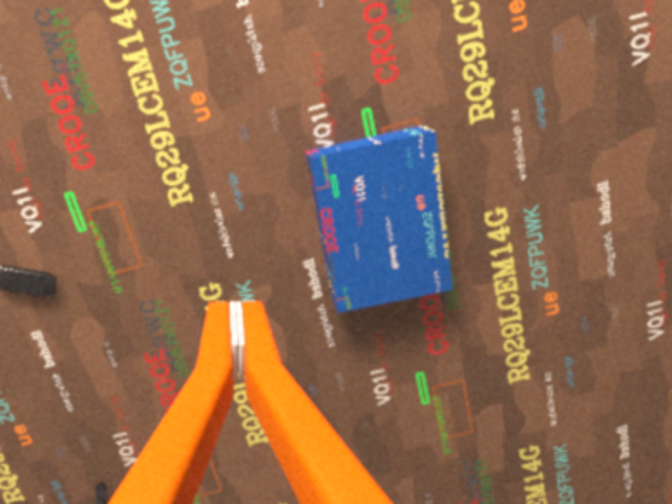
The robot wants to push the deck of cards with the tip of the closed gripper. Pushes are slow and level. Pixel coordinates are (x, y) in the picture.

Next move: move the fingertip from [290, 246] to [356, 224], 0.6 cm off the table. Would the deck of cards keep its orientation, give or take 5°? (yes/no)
yes
